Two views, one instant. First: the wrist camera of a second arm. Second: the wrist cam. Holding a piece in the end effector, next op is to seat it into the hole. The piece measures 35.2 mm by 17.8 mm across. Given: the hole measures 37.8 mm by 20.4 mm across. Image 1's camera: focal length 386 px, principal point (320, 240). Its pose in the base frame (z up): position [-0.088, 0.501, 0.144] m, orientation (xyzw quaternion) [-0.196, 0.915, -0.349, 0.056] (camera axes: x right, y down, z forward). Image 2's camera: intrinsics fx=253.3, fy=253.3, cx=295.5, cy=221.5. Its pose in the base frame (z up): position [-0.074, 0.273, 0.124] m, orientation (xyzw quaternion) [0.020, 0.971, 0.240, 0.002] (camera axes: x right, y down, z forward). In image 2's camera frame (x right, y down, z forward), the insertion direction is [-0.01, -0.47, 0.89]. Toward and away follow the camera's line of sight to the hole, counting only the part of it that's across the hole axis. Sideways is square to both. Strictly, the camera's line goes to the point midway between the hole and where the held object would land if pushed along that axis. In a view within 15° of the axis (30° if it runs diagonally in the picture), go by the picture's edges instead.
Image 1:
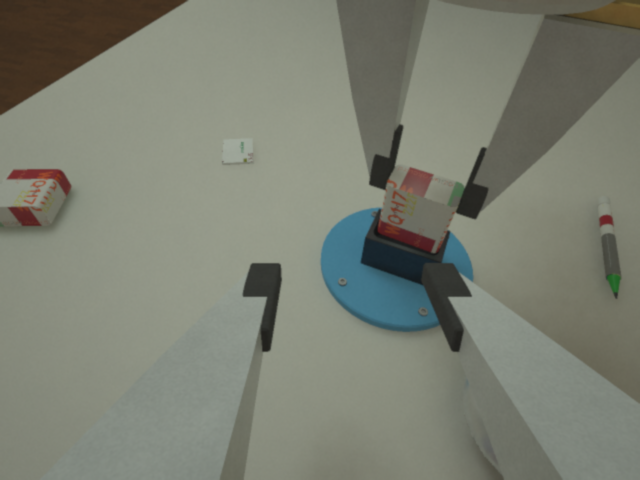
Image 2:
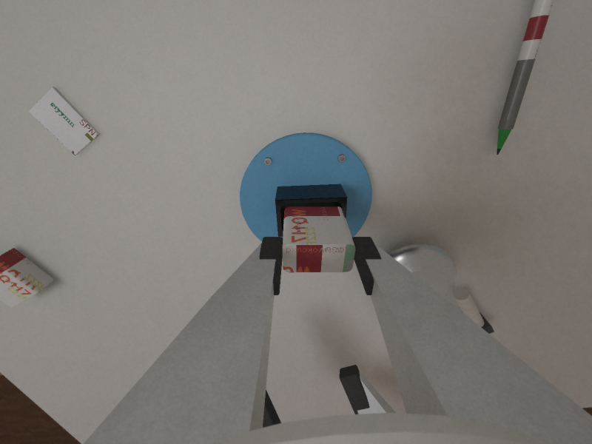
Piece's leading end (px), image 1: (410, 231)
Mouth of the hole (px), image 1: (408, 233)
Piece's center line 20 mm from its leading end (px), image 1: (418, 208)
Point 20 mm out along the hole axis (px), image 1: (416, 208)
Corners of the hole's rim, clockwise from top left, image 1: (382, 212), (445, 232), (437, 257), (371, 235)
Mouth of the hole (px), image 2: (311, 218)
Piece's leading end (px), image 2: (313, 219)
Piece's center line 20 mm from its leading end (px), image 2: (315, 238)
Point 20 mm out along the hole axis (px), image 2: (313, 234)
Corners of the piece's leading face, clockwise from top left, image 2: (284, 206), (343, 206), (340, 231), (284, 231)
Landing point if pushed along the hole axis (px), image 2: (312, 217)
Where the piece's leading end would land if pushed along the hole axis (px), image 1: (410, 234)
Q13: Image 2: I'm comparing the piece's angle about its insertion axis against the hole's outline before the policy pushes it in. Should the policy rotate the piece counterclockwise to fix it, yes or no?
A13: Yes.
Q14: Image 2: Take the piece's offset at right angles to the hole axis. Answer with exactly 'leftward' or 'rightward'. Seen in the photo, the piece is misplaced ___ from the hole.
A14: rightward
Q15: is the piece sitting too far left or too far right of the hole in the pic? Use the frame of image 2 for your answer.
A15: too far right
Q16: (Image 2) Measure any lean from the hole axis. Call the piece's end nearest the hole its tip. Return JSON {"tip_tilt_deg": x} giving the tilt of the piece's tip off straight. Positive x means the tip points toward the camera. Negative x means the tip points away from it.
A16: {"tip_tilt_deg": 4}
